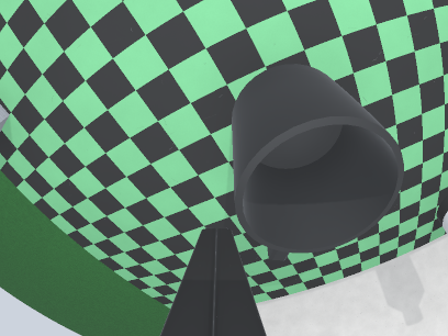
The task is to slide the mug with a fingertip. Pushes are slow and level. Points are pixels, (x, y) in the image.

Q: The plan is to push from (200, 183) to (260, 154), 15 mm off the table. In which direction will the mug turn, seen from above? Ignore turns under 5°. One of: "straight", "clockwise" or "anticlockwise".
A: straight
